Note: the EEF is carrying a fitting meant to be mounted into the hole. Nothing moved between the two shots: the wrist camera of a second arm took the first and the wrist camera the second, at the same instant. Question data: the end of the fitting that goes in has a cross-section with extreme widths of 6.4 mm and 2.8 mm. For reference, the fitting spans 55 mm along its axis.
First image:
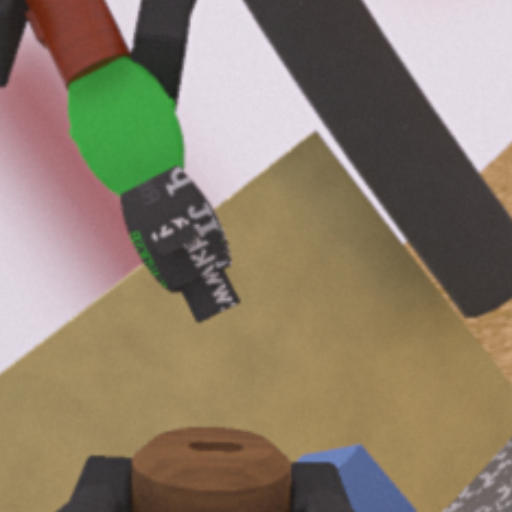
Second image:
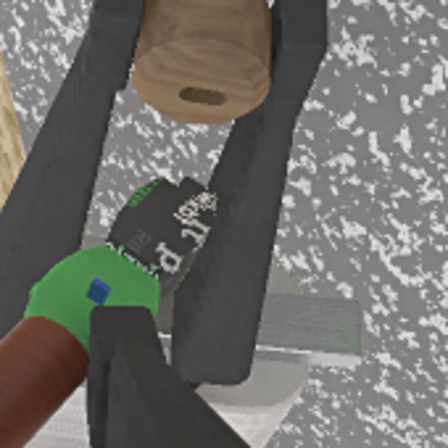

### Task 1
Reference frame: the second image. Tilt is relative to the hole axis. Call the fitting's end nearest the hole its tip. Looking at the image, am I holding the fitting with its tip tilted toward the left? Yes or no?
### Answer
No

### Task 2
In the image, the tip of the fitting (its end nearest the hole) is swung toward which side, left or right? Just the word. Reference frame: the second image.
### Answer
right

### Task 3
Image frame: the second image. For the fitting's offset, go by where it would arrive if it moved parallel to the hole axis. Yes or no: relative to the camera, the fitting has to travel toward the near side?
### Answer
No

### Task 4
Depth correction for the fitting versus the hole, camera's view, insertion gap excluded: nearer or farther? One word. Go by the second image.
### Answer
farther

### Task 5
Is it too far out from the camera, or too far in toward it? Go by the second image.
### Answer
Too far in toward the camera, 2 mm.

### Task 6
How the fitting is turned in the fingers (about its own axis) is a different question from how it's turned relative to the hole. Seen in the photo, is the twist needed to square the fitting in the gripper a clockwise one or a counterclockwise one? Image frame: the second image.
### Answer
It's a counterclockwise twist.

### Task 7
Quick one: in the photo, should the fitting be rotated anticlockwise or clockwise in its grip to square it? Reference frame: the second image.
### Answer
It should be rotated anticlockwise in its grip.

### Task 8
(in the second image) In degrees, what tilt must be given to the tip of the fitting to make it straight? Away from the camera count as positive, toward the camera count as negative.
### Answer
-20°

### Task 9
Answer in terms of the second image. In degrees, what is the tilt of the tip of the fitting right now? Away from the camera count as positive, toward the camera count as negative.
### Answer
+20°

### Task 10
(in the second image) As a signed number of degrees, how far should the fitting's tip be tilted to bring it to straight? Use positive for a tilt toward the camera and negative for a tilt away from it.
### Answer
+20°
